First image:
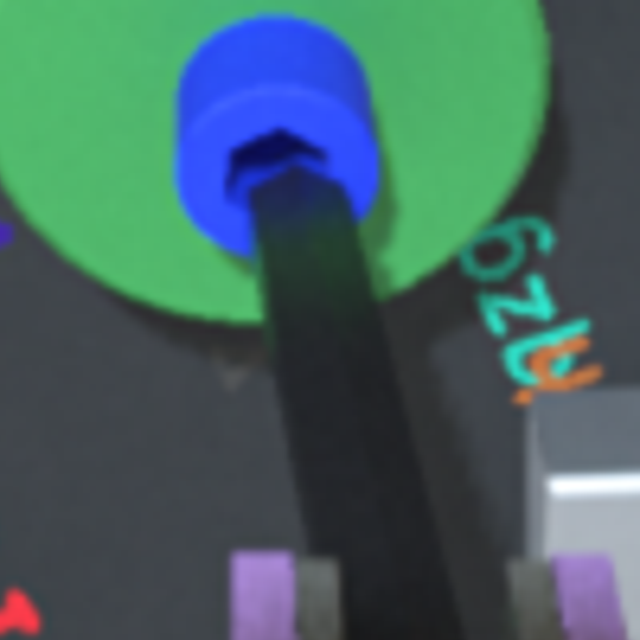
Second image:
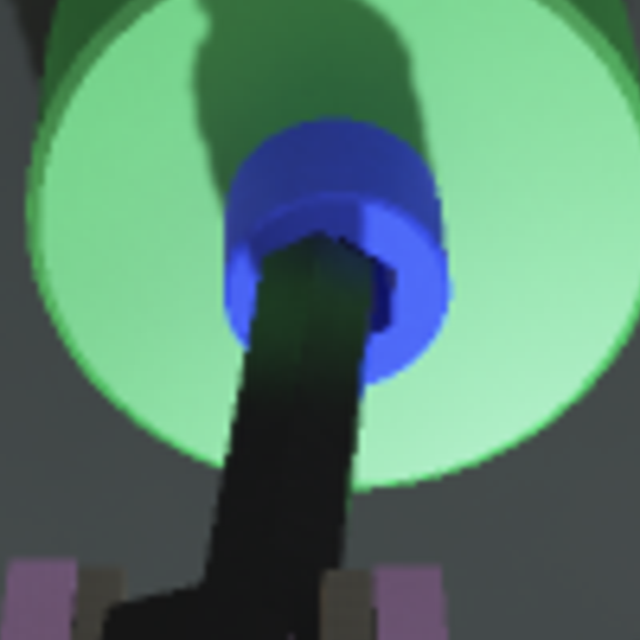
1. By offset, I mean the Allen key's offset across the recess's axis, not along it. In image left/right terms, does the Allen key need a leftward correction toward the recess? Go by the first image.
Yes
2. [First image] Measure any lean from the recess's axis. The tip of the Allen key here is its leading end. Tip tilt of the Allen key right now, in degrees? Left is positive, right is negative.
+5°
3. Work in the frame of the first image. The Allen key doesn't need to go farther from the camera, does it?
No, it doesn't.
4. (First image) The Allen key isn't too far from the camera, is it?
Yes, it is.
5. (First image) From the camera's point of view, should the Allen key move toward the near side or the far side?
Toward the near side.
